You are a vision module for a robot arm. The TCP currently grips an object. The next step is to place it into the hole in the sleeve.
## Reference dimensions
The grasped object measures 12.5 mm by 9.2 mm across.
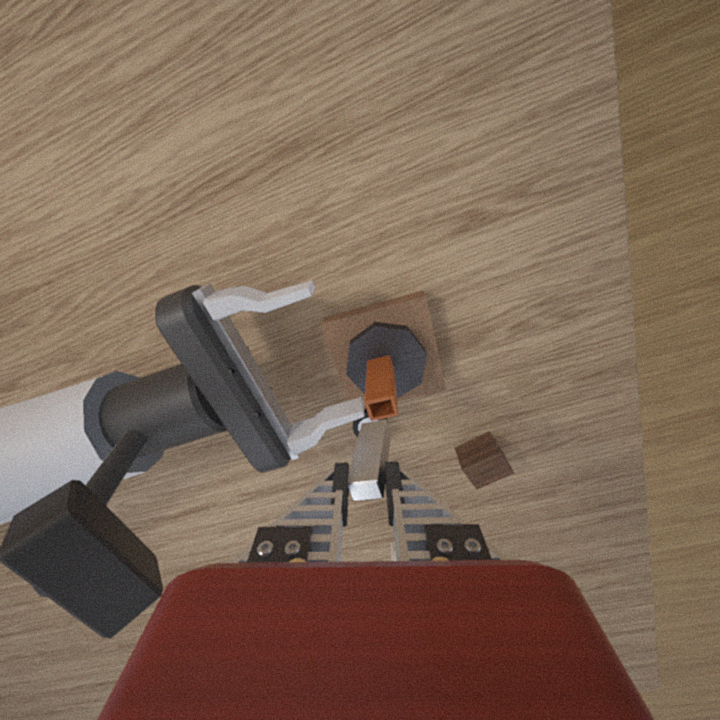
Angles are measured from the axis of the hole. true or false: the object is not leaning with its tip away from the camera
true
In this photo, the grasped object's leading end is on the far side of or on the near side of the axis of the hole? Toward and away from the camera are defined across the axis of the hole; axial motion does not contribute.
Near side
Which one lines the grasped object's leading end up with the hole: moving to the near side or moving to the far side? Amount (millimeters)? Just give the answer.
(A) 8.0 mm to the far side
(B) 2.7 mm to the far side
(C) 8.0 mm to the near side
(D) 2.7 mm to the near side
A
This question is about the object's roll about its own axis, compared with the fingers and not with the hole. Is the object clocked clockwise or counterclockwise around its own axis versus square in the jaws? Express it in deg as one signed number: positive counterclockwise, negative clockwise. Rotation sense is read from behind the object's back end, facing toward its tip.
16
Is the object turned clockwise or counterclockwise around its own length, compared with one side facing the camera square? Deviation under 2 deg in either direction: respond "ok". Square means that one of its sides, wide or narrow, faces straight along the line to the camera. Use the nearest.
Counterclockwise
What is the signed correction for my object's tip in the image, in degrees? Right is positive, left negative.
-6°
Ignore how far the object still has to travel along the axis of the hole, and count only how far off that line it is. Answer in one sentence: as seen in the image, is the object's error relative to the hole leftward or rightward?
Its error is leftward.
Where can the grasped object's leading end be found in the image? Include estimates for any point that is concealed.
x=376, y=428
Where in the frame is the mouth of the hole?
x=381, y=408
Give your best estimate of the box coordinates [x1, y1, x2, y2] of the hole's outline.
[368, 399, 394, 418]
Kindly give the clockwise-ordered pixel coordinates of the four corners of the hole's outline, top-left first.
x=368, y=404, x=390, y=399, x=394, y=413, x=372, y=418
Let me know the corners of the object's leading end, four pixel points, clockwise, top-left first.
x=363, y=423, x=385, y=419, x=389, y=432, x=367, y=436
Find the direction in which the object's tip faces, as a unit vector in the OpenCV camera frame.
[0.16, -0.44, 0.89]
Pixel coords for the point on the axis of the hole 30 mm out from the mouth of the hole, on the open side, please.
x=382, y=441
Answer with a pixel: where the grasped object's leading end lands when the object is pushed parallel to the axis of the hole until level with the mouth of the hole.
x=376, y=397
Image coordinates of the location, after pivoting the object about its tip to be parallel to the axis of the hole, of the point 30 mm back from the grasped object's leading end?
x=376, y=472
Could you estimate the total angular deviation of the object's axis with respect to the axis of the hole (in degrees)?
7 deg
